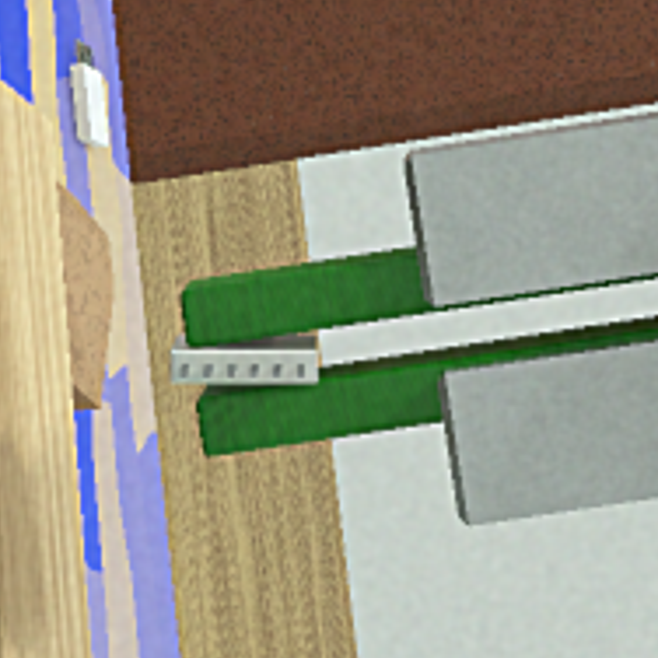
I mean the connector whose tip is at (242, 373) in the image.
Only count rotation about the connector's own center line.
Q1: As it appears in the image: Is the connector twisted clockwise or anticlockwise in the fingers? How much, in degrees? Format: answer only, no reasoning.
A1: 8.7° clockwise
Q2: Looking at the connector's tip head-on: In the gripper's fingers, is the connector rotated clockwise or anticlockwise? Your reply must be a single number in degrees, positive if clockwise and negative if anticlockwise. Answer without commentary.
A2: 8.7
